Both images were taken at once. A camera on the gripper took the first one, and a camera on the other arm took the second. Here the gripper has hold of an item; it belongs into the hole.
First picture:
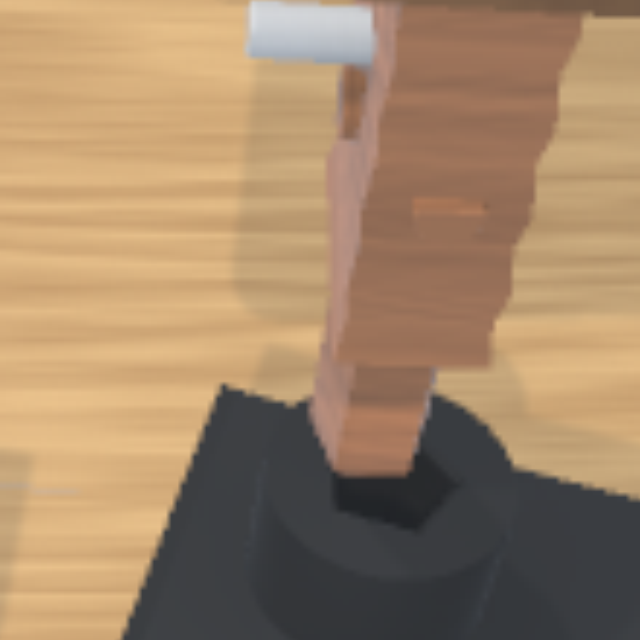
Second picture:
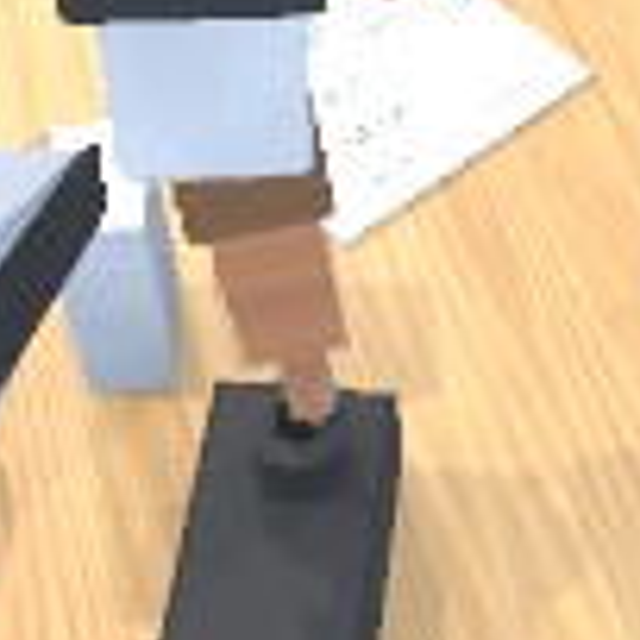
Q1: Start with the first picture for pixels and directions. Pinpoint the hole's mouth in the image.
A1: (391,477)
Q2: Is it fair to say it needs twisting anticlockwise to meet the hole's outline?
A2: No
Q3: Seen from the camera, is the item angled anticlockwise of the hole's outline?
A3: Yes
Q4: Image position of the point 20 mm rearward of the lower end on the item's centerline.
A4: (408,250)
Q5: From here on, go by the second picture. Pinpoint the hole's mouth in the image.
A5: (298,420)
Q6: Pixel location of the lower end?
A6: (312,404)
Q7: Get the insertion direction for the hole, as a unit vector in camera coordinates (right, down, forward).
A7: [-0.04, 0.63, 0.77]
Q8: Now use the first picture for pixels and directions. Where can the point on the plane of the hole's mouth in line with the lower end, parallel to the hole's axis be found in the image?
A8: (365,446)
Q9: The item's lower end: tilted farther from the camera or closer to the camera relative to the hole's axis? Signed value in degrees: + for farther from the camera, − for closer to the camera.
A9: +5.2
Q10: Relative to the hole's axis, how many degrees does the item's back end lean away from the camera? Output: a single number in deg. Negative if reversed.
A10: -5.2
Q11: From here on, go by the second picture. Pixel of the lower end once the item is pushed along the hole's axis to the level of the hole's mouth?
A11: (312,409)
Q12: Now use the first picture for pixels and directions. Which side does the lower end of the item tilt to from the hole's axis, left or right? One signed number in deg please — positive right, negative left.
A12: +0.5
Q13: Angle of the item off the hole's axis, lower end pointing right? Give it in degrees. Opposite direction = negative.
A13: +0.5
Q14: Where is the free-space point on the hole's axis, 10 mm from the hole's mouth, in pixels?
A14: (415,381)
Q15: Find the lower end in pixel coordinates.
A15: (368,434)
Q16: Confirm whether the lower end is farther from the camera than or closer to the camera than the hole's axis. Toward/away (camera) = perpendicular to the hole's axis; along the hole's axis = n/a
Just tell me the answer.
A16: farther
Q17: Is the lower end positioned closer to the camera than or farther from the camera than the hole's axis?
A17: farther
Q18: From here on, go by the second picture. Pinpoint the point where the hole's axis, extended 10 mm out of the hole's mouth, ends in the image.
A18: (293,384)
